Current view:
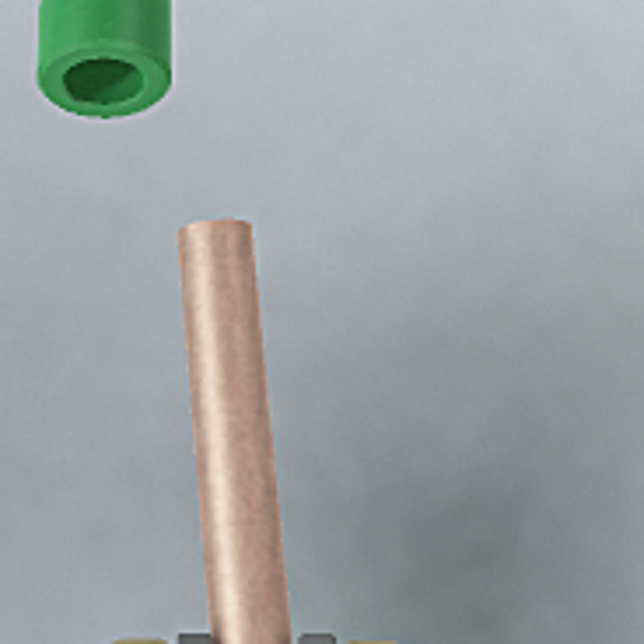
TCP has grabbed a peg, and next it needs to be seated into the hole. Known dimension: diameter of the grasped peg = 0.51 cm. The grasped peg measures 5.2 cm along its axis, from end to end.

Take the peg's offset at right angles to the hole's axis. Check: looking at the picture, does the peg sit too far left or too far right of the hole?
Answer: Too far right
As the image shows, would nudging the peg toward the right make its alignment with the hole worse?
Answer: Yes
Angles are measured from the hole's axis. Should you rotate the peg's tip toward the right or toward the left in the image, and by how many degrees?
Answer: Toward the right, 4°
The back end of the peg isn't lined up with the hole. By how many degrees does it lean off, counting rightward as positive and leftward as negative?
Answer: +4°
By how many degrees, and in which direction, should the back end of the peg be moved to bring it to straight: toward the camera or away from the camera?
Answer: 16°, toward the camera
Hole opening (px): (104, 83)
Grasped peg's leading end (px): (214, 229)
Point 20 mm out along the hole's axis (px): (99, 335)
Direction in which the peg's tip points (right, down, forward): [-0.09, -0.92, 0.38]
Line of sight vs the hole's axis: 55 degrees
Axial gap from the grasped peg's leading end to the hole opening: 12.4 mm
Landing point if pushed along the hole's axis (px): (210, 79)
